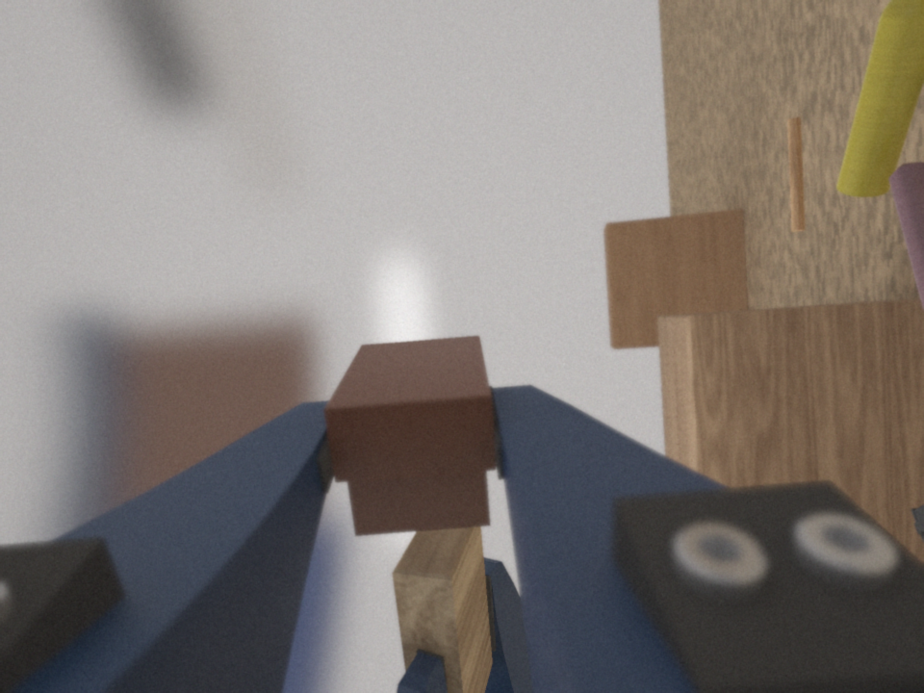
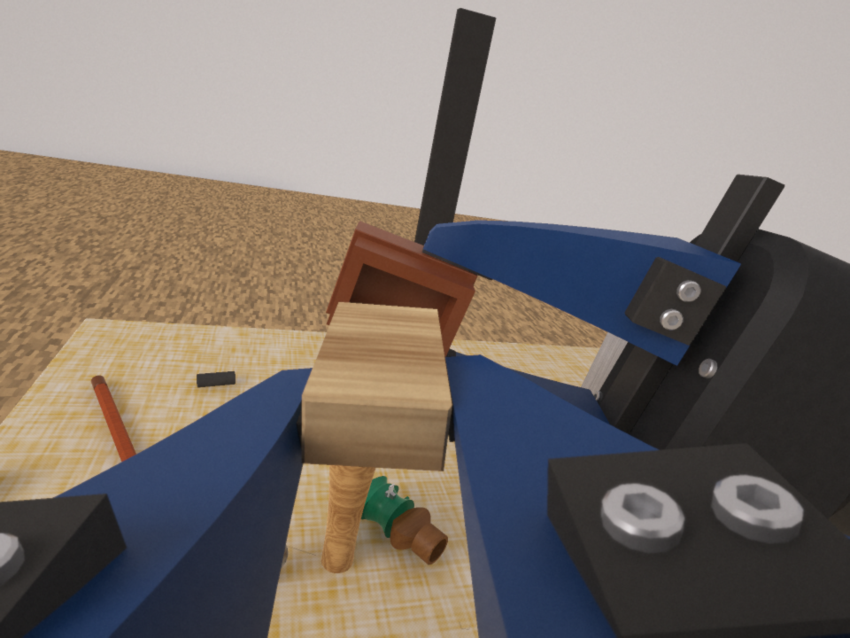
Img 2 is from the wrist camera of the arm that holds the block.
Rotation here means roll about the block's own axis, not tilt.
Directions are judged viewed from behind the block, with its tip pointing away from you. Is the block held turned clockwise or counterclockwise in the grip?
Clockwise
